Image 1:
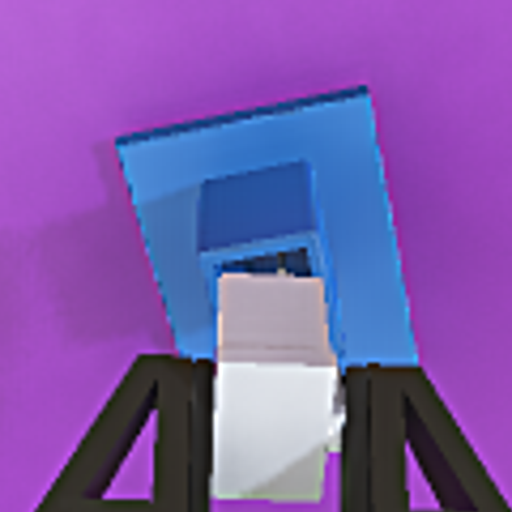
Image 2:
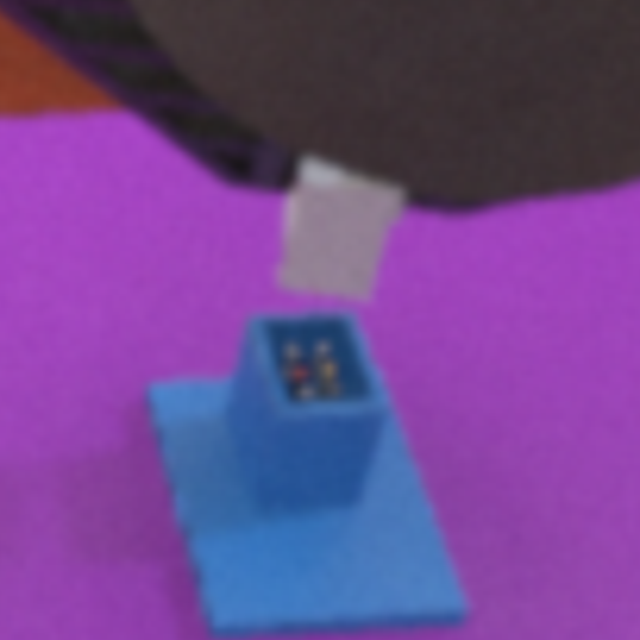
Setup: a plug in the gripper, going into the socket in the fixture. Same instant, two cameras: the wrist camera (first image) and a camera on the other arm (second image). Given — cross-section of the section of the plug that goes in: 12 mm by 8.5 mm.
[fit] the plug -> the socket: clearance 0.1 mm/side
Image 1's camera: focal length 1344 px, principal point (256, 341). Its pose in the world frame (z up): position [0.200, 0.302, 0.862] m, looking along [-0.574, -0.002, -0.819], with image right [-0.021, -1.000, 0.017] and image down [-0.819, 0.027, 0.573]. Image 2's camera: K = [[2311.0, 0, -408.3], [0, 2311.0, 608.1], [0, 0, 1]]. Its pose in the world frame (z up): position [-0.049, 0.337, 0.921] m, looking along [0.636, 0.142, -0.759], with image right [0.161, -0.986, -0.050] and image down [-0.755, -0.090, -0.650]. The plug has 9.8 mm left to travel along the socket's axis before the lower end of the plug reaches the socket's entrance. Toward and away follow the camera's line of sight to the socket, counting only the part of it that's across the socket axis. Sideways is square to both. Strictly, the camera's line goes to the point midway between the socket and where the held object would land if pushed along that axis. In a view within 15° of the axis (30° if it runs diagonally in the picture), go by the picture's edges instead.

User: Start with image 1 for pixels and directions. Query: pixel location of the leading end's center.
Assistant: (266, 332)
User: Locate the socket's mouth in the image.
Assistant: (273, 310)
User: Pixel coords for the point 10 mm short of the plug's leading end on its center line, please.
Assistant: (269, 402)
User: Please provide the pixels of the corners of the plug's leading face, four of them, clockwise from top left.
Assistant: (221, 270), (322, 275), (309, 389), (214, 385)
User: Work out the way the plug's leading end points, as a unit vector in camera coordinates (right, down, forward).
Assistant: [-0.02, -0.57, 0.82]
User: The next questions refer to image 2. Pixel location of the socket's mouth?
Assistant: (316, 359)
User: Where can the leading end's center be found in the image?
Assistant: (325, 256)
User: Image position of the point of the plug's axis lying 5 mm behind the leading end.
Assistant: (335, 217)
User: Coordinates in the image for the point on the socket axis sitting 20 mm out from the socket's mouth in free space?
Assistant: (356, 204)
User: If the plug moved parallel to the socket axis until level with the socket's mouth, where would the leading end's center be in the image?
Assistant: (307, 330)
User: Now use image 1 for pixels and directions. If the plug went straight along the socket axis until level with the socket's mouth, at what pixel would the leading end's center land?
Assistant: (264, 271)
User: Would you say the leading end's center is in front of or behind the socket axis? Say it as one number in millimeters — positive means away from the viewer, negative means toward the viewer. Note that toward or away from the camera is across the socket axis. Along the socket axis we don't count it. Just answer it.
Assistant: -4.3
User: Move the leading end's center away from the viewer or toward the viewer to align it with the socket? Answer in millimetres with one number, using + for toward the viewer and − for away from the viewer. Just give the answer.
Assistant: -4.3
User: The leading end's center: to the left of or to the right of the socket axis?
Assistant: left
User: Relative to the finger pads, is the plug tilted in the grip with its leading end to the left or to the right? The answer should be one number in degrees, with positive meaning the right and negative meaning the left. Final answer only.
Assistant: 0
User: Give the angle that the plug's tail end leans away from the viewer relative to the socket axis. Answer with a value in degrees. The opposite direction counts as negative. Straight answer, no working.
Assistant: 0
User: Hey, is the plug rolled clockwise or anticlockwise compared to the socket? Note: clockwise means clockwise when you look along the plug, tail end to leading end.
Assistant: clockwise
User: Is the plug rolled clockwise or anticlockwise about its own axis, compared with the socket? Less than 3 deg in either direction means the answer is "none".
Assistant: clockwise
